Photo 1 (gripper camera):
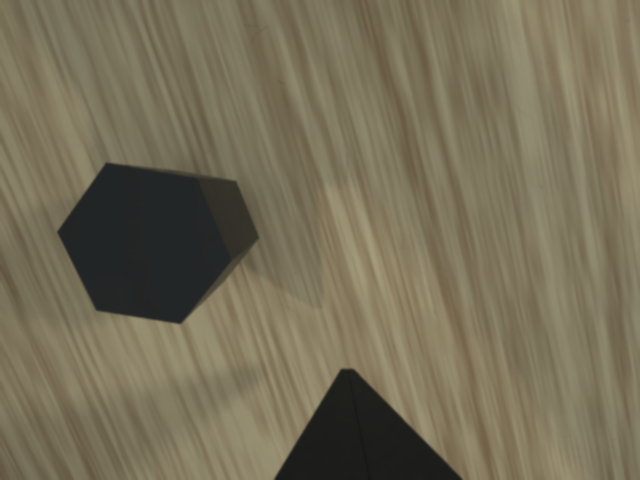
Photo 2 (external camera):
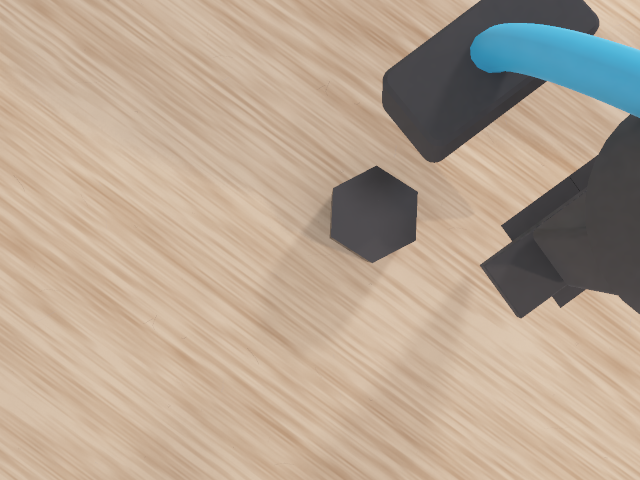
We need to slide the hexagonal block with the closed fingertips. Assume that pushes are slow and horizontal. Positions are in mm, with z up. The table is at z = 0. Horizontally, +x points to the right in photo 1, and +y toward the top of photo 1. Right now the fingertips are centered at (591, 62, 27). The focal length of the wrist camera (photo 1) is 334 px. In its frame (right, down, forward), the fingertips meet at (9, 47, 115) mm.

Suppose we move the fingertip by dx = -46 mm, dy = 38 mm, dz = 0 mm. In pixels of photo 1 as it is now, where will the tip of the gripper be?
(206, 266)

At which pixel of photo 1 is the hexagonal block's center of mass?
(177, 235)

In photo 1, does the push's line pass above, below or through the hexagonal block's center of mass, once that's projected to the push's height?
Through it

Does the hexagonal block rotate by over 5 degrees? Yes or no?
No
